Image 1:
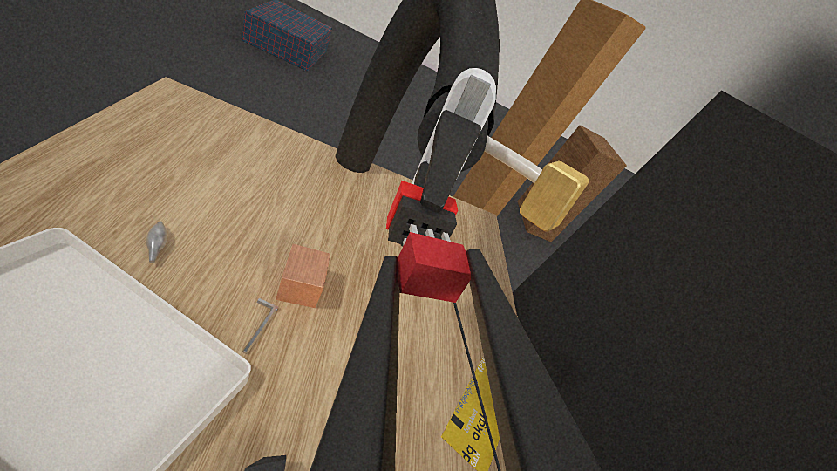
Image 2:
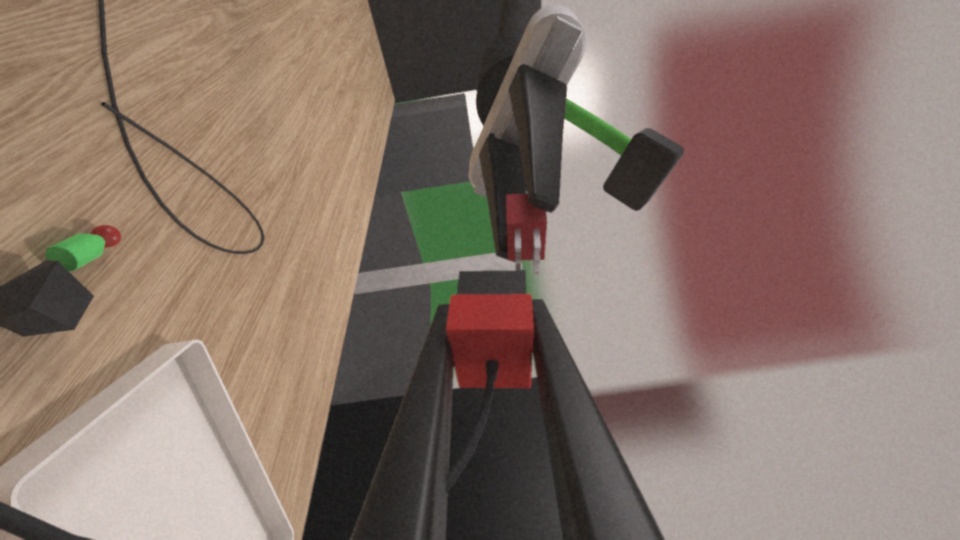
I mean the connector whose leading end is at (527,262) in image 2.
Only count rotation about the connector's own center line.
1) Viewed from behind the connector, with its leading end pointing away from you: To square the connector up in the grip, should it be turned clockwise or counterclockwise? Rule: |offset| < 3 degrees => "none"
Counterclockwise

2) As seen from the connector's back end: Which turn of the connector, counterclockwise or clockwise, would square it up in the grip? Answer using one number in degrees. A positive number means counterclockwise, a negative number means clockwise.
27

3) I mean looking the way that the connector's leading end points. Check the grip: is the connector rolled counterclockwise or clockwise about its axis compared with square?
Clockwise
